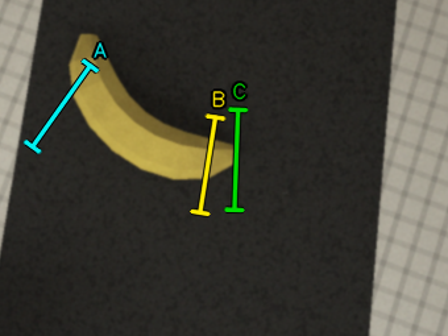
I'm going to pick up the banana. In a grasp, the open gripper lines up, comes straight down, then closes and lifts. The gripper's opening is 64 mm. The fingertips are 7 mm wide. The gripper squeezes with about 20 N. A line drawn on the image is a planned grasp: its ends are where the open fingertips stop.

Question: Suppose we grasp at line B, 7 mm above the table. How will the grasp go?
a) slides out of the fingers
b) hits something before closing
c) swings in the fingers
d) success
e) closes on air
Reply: d
